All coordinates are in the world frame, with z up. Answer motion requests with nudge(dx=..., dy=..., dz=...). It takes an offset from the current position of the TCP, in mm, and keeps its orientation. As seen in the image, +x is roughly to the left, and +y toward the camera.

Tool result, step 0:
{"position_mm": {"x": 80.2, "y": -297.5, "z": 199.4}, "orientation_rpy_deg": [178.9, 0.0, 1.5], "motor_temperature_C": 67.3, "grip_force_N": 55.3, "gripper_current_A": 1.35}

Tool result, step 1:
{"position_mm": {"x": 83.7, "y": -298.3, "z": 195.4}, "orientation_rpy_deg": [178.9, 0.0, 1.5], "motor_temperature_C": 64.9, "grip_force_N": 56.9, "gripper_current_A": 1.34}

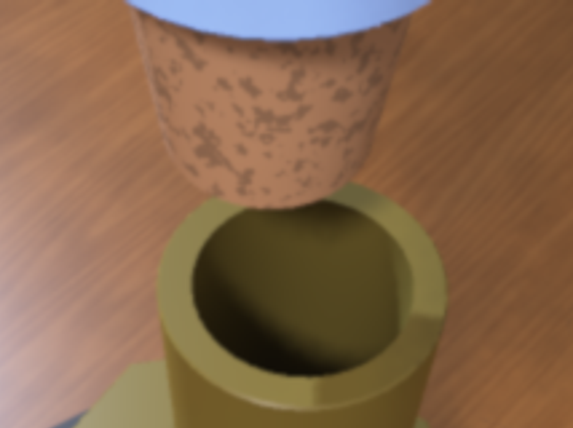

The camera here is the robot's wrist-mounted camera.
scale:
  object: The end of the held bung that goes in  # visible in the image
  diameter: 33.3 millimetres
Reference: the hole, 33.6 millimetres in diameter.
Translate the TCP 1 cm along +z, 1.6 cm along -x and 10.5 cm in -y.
nudge(dx=-16.0, dy=-105.0, dz=10.0)

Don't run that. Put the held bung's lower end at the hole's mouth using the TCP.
nudge(dx=-5.8, dy=6.0, dz=-21.8)

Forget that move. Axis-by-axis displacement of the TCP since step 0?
{"x": 3.5, "y": -0.8, "z": -4.0}
